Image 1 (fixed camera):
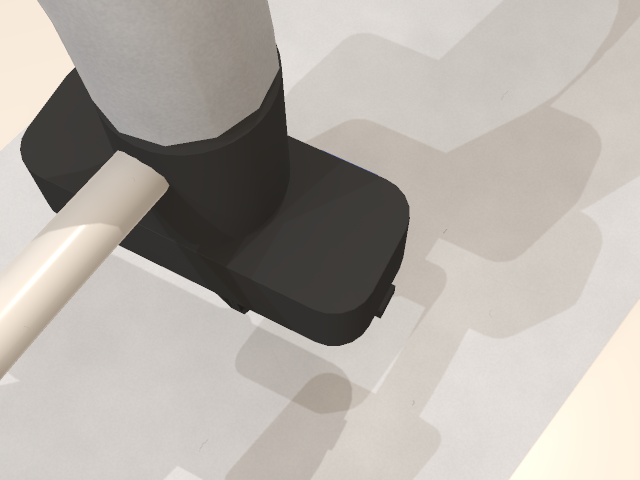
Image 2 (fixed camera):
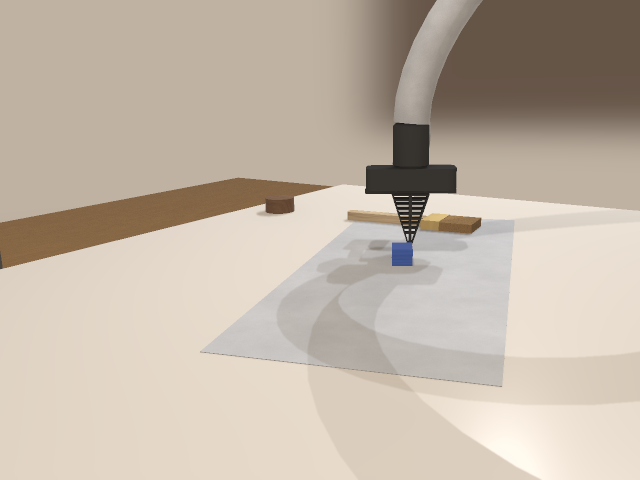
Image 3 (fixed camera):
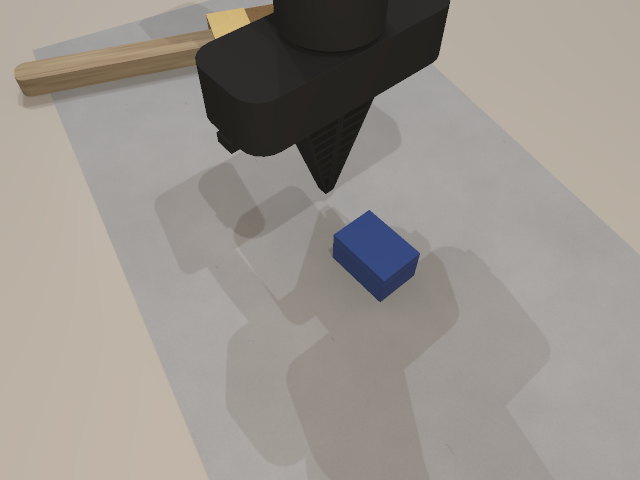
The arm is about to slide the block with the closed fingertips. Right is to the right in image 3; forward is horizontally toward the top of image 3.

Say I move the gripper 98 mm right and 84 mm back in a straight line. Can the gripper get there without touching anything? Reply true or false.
false
